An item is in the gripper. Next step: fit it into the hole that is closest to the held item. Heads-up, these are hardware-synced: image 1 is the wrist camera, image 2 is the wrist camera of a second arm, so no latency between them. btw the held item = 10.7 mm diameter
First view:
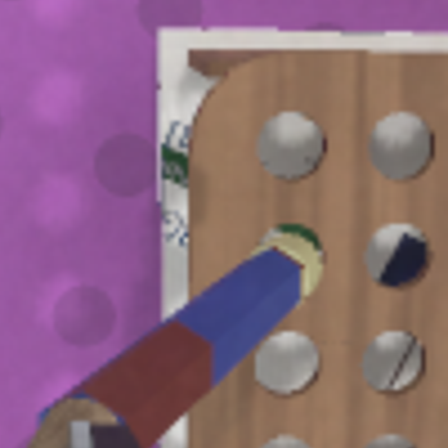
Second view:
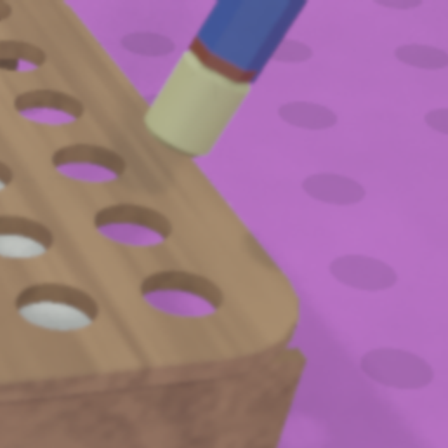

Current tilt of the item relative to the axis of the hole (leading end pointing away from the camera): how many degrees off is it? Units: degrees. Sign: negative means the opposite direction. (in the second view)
-10

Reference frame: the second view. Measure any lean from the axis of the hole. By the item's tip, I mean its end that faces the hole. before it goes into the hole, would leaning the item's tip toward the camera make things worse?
yes

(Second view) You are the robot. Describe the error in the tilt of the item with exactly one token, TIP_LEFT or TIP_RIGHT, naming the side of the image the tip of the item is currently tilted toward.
TIP_LEFT

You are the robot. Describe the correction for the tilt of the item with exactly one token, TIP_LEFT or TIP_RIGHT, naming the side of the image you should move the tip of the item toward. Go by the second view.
TIP_RIGHT

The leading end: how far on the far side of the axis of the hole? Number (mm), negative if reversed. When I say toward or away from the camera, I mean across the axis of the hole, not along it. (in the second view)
-0.2

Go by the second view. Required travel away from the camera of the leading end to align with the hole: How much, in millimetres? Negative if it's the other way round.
0.2
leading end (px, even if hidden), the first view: [290, 265]
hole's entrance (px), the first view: [290, 257]
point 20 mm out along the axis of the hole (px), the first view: [311, 282]
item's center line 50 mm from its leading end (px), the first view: [208, 334]
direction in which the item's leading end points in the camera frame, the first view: [0.37, -0.30, 0.88]
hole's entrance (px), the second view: [132, 224]
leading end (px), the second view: [173, 140]
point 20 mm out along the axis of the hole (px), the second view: [161, 102]
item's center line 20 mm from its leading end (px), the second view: [253, 14]
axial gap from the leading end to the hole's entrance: 14.6 mm
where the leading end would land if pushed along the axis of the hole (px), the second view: [152, 228]
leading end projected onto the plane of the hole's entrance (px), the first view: [276, 248]
